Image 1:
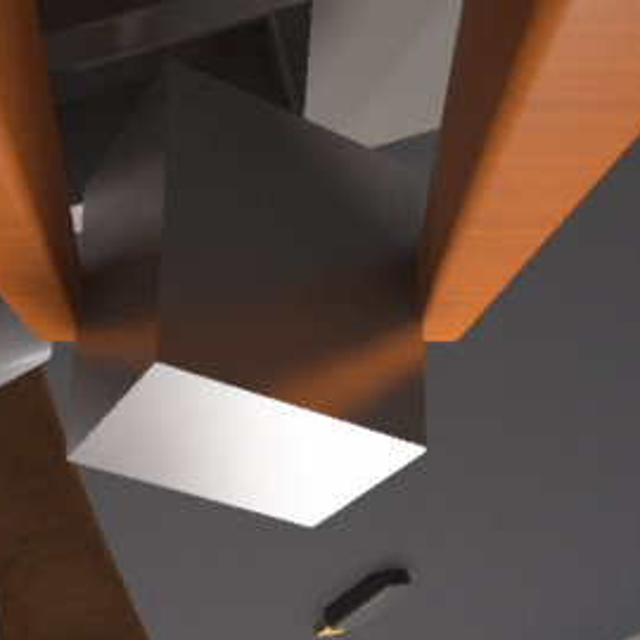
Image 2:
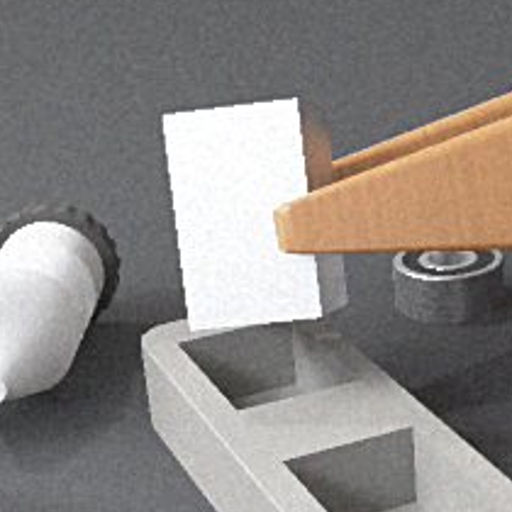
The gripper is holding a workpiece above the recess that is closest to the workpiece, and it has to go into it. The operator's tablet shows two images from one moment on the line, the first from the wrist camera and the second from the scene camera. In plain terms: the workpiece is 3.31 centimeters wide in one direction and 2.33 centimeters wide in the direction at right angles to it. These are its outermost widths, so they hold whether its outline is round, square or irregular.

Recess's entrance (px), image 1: (174, 113)
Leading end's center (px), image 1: (249, 178)
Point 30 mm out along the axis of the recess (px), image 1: (249, 327)
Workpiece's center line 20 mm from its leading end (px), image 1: (246, 322)
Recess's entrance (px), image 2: (265, 360)
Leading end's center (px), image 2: (273, 315)
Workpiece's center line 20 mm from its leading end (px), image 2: (260, 207)
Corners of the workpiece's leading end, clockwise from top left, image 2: (190, 330), (231, 315), (347, 302), (321, 317)
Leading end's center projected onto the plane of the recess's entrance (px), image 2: (278, 372)
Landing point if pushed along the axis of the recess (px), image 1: (220, 98)
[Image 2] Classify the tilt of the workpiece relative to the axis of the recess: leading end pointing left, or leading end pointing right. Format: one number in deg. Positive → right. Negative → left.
1
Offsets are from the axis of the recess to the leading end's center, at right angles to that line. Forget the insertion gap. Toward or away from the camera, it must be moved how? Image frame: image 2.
Away from the camera
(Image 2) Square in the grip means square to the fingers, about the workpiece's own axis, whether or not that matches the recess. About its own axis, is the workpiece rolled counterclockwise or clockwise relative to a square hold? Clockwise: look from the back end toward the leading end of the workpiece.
Clockwise
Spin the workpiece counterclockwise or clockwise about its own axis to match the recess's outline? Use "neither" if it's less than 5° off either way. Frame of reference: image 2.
Counterclockwise
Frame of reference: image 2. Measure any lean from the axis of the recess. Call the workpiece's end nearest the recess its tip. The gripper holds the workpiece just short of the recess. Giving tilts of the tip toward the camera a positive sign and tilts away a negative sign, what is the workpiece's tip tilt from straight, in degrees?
+20°
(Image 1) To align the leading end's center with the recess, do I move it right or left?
Left
